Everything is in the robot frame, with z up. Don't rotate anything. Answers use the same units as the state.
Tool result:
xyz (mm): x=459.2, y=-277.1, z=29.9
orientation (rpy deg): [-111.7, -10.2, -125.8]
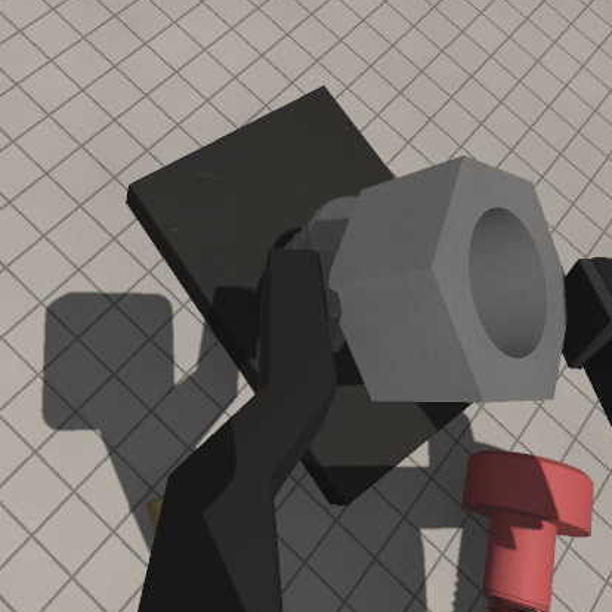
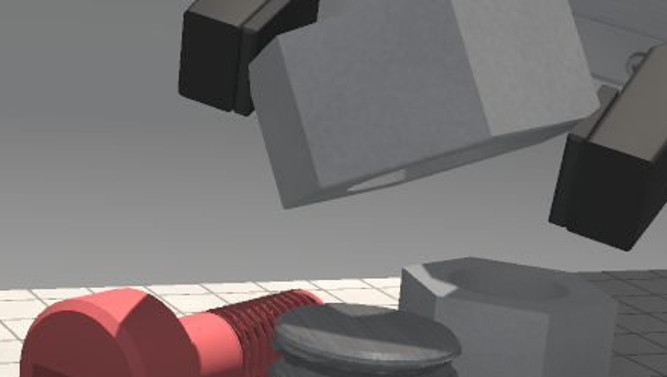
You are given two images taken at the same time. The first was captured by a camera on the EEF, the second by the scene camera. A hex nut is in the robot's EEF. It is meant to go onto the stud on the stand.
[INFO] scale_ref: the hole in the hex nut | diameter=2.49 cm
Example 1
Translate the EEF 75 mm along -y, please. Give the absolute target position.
x=459.2, y=-352.1, z=29.9
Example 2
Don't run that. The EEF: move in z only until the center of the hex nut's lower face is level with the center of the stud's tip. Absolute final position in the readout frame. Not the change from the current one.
x=459.2, y=-277.1, z=11.8
